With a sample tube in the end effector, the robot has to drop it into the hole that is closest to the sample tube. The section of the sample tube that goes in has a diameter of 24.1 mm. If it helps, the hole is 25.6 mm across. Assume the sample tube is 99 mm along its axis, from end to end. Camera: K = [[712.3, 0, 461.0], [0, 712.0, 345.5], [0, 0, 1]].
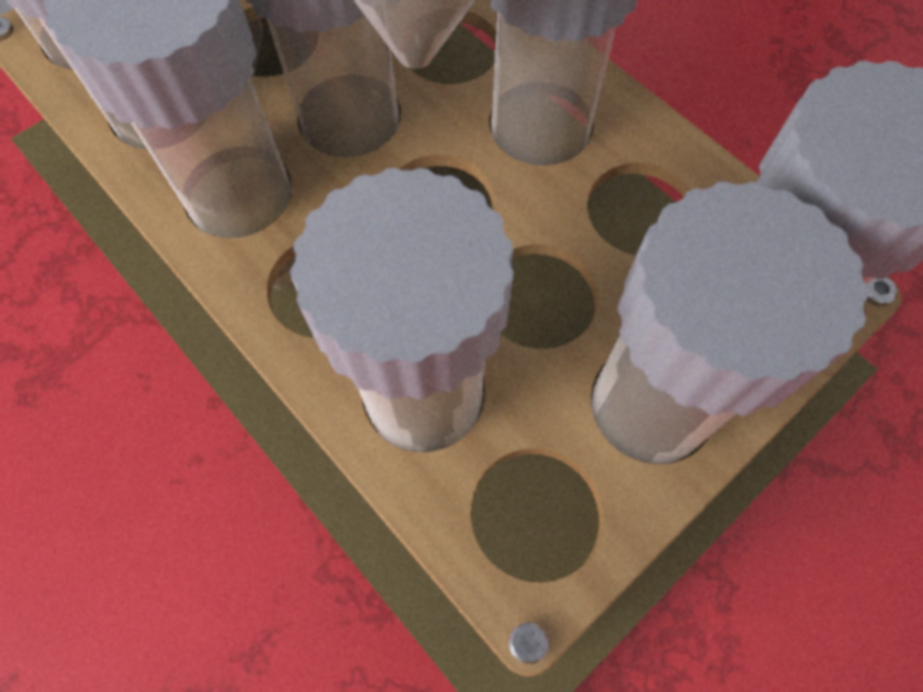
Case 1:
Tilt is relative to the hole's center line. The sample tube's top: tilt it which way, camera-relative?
Away from the camera.
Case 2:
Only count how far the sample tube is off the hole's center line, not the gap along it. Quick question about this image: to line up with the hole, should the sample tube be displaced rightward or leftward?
It should be displaced rightward.
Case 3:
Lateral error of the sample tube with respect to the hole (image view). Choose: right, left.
Left
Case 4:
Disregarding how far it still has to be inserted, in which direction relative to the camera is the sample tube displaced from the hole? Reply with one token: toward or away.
away
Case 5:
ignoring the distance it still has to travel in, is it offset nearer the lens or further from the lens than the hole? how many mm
further from the lens, 0.7 mm
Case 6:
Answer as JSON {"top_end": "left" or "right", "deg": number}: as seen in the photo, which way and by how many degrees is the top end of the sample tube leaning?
{"top_end": "right", "deg": 2.9}
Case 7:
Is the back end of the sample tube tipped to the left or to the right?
right
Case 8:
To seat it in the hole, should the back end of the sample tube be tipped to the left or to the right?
left
